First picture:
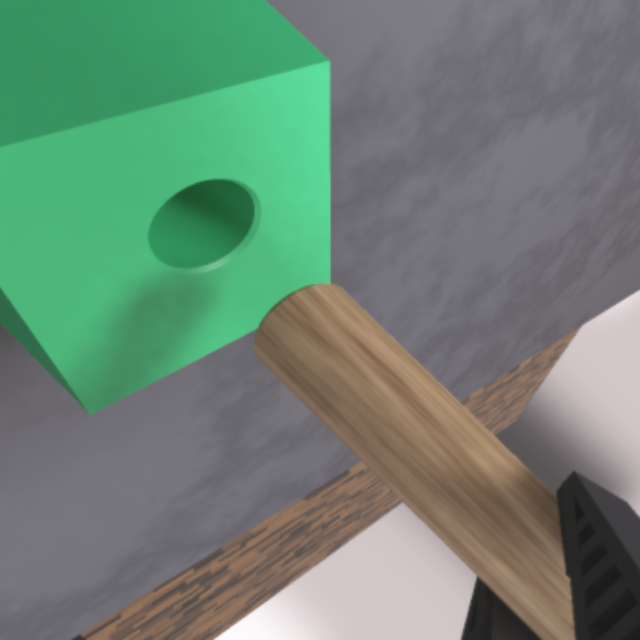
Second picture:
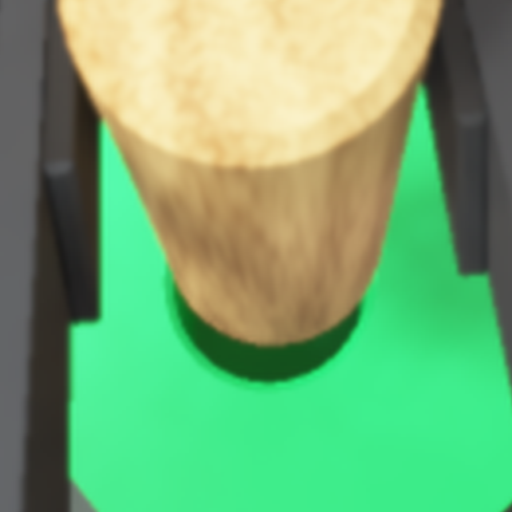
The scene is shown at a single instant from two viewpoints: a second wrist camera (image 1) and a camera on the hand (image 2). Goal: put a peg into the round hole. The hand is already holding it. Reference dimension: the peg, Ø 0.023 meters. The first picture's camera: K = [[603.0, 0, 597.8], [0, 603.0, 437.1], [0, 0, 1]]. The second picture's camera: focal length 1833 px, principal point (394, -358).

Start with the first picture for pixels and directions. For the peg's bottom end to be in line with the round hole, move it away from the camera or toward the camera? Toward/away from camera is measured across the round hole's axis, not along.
Toward
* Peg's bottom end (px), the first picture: (297, 319)
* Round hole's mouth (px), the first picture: (207, 228)
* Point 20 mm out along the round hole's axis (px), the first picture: (272, 291)
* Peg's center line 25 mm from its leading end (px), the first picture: (379, 399)
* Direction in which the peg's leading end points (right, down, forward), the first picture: [-0.72, -0.69, 0.05]
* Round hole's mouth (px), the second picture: (271, 277)
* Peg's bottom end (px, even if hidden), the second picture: (275, 231)
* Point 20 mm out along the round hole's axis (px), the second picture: (267, 251)
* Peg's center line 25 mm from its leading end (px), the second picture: (271, 187)
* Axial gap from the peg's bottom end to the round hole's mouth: 27.8 mm
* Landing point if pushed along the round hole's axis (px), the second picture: (279, 269)
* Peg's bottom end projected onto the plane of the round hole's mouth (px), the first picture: (208, 233)
